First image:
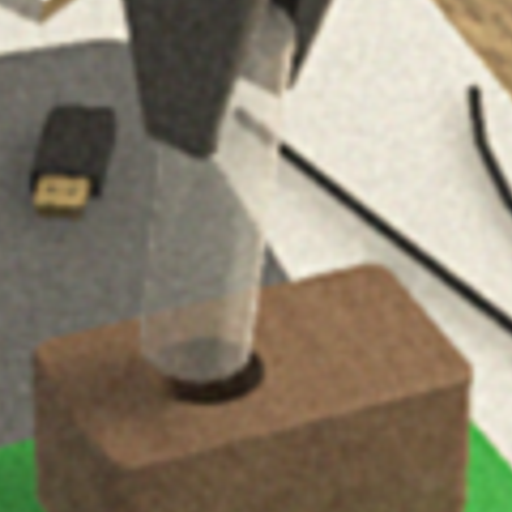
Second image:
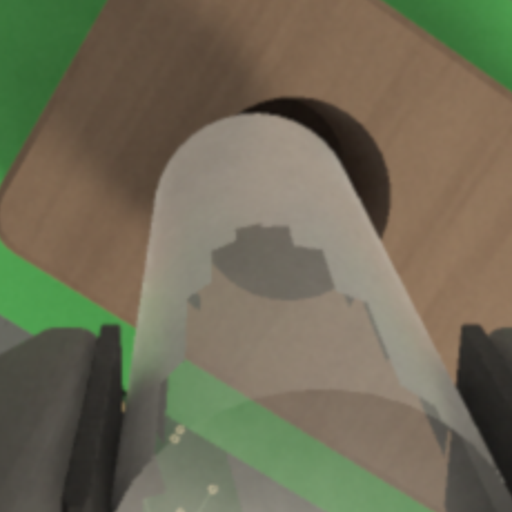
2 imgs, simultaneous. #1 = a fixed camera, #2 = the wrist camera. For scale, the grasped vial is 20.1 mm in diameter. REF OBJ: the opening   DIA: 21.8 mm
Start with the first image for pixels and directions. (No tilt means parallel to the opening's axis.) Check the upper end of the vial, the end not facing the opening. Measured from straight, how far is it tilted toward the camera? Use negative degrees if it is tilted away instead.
6°

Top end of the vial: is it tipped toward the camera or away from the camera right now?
toward

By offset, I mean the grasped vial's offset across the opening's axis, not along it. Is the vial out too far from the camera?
No

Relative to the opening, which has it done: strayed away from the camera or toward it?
toward

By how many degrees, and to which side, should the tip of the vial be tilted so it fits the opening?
6° to the right

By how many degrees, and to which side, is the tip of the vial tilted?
6° to the left

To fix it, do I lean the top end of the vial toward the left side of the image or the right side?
Left side

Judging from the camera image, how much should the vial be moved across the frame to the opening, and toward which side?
2 mm toward the right

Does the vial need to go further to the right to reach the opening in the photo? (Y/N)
Y
